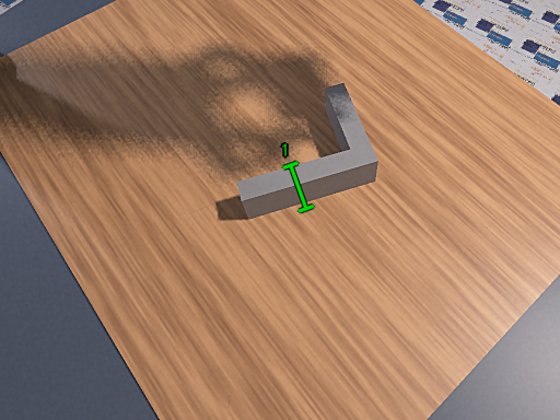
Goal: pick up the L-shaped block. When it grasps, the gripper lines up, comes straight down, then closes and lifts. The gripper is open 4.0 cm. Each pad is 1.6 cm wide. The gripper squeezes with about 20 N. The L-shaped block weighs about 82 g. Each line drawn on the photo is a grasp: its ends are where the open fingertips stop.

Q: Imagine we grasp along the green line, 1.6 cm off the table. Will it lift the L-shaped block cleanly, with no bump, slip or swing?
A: Yes.
